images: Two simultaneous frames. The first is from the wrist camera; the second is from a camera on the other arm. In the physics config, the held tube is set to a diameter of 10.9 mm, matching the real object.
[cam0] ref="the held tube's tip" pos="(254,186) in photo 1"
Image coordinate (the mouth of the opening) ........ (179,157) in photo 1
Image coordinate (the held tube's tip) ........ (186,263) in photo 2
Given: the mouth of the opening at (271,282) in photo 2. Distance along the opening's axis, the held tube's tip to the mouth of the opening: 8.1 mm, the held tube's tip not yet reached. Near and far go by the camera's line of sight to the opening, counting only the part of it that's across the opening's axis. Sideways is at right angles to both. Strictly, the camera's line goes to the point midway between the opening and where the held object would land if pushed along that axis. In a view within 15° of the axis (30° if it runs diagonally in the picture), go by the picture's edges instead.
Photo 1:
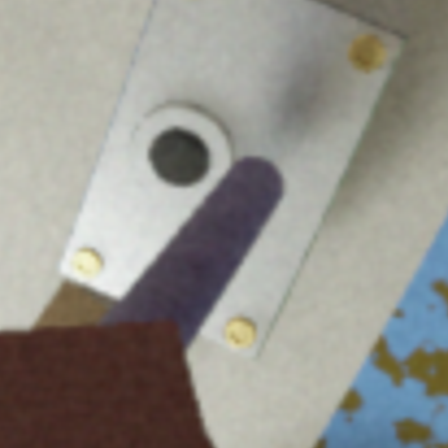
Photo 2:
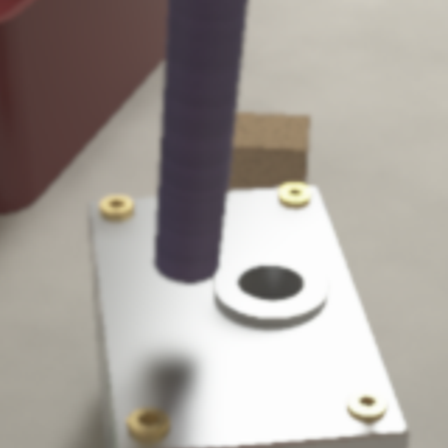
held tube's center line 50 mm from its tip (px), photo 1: (184,282)
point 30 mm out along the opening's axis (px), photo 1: (137,224)
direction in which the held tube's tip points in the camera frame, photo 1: [0.38, -0.27, 0.89]
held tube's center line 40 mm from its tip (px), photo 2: (205,38)
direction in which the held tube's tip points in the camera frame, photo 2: [-0.08, 0.68, 0.73]
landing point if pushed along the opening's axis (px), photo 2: (187,304)
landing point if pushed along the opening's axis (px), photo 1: (262,169)

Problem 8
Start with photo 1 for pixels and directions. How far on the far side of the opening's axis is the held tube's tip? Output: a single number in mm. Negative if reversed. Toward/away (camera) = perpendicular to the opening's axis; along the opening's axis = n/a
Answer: -6.0

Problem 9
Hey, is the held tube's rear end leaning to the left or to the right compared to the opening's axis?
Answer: left

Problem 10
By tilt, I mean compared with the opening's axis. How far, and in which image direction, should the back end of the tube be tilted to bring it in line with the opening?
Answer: 4° to the right

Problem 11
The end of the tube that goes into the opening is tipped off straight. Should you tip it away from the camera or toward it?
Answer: toward

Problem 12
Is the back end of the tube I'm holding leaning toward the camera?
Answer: Yes.

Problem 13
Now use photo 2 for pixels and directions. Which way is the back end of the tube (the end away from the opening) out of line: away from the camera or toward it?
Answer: Toward it

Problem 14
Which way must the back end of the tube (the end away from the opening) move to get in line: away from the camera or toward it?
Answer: Away from the camera
